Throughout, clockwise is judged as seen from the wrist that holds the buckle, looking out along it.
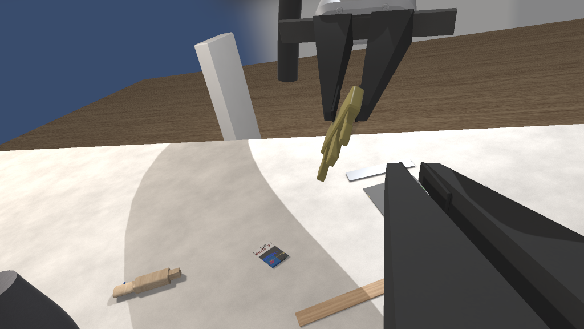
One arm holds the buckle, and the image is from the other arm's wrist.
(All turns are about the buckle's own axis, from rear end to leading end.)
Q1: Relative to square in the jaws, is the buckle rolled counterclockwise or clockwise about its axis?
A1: Counterclockwise
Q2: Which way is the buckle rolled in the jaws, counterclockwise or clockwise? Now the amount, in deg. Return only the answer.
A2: Counterclockwise, 29°
